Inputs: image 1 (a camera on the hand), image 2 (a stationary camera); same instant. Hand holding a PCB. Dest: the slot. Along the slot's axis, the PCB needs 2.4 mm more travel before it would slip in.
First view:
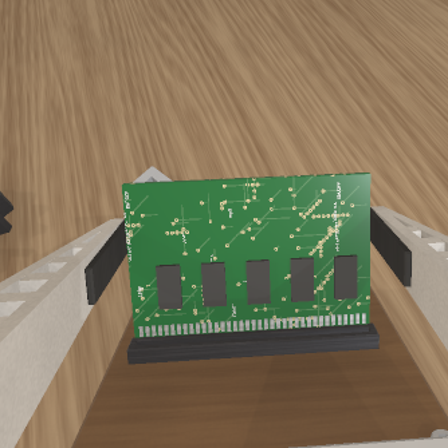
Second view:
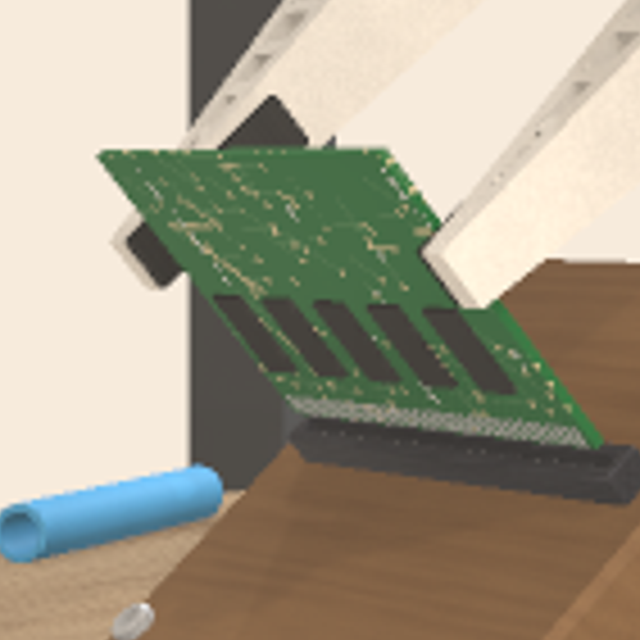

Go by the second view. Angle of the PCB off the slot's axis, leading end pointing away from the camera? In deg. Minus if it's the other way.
0.0
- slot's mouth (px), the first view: [254, 335]
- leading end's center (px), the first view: [253, 329]
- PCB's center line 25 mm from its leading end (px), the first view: [250, 257]
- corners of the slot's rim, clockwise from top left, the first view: [140, 340], [365, 326], [367, 331], [138, 345]
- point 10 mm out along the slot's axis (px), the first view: [253, 307]
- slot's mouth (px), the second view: [448, 440]
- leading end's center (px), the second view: [440, 426]
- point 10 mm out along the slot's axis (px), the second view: [408, 387]
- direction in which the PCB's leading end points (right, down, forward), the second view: [0.57, 0.77, 0.29]
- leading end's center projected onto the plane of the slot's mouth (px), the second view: [449, 439]
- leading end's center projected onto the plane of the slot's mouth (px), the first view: [253, 336]
